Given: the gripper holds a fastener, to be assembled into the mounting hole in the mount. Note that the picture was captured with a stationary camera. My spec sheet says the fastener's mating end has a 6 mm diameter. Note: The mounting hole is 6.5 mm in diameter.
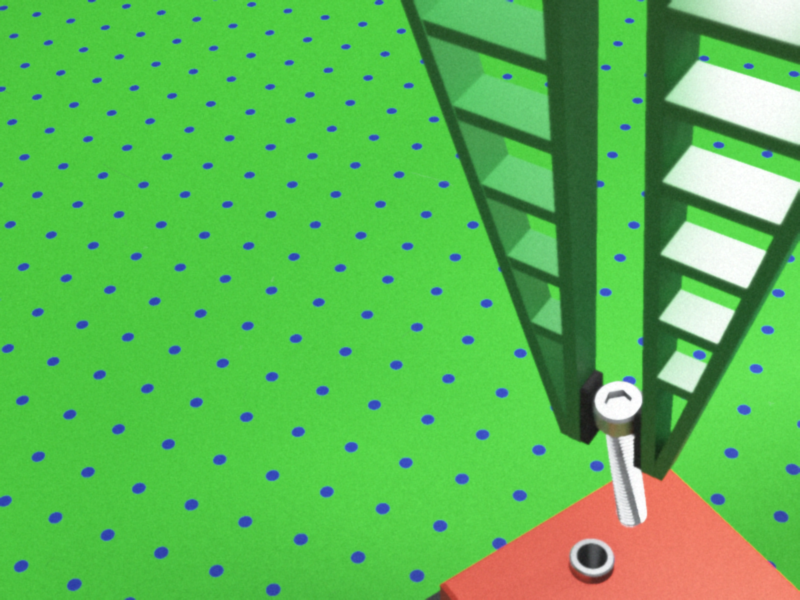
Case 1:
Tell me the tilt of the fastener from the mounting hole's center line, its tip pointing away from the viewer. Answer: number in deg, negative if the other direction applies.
6.3
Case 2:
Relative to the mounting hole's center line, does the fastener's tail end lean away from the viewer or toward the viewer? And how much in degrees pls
6.3° toward
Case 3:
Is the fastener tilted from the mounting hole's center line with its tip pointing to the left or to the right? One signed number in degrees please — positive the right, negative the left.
6.6
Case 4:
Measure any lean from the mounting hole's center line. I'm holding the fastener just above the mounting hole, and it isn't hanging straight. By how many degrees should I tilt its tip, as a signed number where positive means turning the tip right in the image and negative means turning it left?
-6.6°
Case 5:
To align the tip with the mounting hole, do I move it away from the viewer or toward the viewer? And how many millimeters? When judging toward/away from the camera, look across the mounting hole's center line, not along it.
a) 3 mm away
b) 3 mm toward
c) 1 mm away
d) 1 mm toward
b
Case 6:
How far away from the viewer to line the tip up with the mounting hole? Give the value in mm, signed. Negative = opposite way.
-3
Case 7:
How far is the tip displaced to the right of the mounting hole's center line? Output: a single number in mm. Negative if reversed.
7
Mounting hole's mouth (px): (592, 556)
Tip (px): (631, 515)
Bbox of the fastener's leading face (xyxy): [617, 502, 645, 527]
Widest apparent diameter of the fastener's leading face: 29 px
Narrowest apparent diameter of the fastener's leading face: 25 px
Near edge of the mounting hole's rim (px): (590, 569)
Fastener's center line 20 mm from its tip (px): (625, 461)
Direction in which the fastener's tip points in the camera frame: [0.19, 0.64, 0.75]
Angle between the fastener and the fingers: 4.8°
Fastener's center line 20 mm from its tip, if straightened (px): (638, 452)
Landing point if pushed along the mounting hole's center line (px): (627, 549)
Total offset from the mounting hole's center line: 8 mm
